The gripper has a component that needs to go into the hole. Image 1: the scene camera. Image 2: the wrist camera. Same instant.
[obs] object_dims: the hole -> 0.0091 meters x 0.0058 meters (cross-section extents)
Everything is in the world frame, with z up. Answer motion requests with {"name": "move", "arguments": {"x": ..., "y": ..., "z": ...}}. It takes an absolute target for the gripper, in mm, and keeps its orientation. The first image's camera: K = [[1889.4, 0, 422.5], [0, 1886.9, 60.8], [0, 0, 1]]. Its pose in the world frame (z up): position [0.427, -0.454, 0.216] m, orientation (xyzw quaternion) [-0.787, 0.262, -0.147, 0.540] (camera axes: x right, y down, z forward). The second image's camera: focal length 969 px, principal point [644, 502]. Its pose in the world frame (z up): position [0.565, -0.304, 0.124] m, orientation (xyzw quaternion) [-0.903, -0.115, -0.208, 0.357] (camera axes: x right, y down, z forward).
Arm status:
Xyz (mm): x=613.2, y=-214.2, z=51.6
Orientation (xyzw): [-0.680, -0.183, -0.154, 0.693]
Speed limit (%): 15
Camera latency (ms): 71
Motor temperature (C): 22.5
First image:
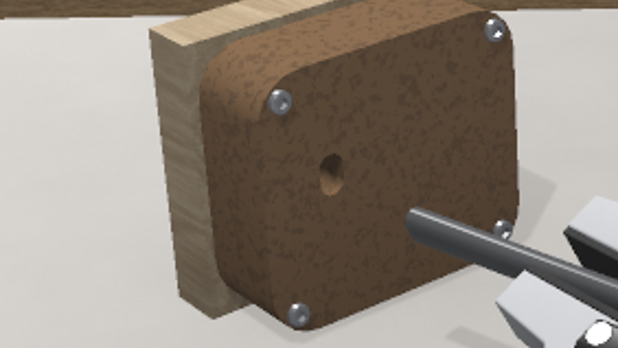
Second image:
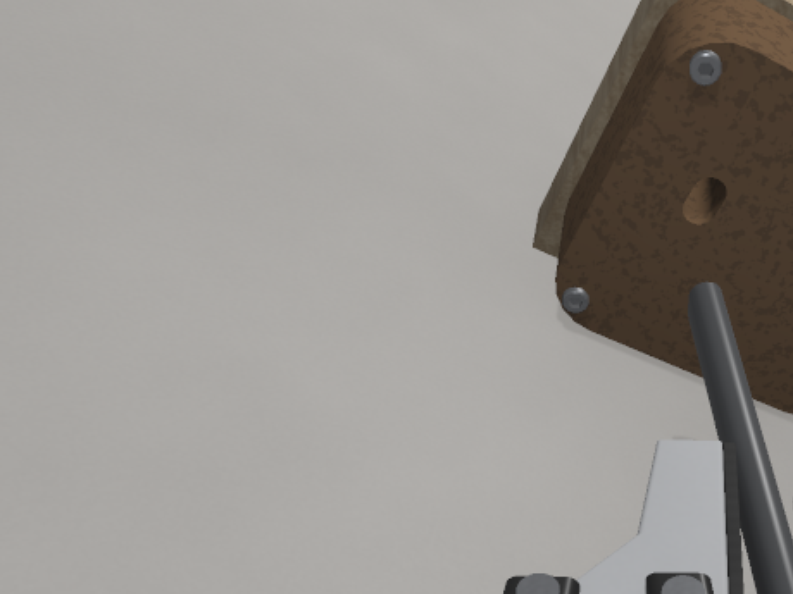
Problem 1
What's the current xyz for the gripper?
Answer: x=613.2, y=-214.2, z=51.6
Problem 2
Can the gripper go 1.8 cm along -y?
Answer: {"name": "move", "arguments": {"x": 613.2, "y": -232.2, "z": 51.6}}
